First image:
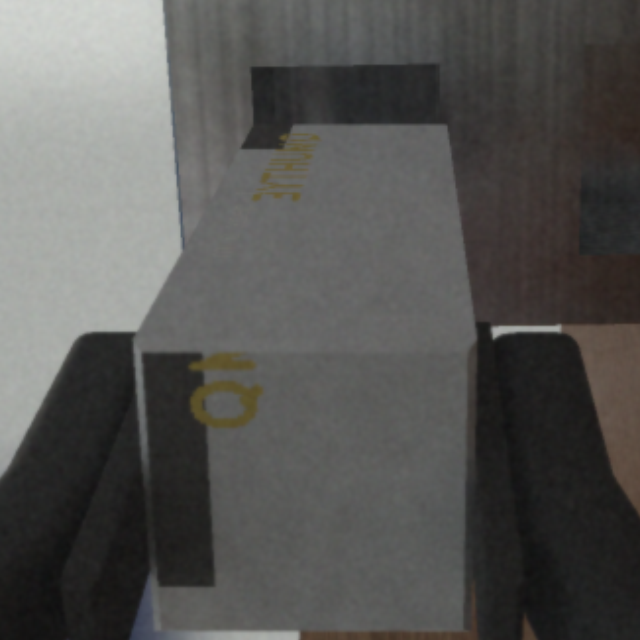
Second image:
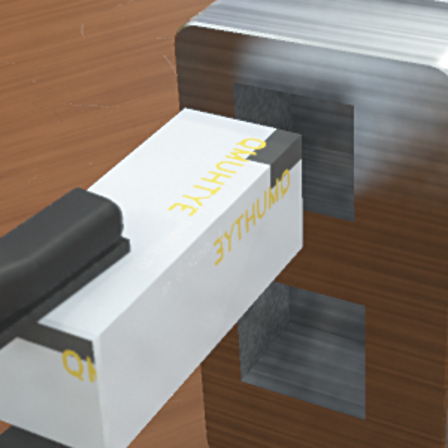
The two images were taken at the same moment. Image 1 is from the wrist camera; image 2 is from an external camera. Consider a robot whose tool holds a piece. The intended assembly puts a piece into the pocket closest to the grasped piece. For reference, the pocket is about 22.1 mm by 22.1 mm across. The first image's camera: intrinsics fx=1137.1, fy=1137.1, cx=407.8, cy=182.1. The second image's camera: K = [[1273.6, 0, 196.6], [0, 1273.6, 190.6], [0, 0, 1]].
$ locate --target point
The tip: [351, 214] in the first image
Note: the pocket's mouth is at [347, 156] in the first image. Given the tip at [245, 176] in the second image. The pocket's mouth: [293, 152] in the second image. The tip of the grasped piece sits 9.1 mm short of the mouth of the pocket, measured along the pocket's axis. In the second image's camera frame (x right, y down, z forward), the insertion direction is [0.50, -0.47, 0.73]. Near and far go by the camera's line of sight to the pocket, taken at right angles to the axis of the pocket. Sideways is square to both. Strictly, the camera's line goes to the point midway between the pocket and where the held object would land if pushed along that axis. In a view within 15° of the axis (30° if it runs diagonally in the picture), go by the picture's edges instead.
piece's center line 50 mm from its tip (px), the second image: [72, 345]
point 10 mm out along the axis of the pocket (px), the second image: [266, 179]
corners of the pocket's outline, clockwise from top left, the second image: [233, 82], [353, 105], [354, 222], [239, 194]
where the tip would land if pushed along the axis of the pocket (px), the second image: [271, 151]
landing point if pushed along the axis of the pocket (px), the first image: [355, 191]

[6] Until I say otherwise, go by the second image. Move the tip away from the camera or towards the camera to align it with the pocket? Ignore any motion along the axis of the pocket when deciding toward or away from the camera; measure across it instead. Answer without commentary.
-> towards

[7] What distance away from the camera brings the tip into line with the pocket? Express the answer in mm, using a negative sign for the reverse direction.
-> -3.4

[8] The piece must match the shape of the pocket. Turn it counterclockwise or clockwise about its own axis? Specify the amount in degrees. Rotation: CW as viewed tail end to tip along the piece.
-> counterclockwise, 1 degree
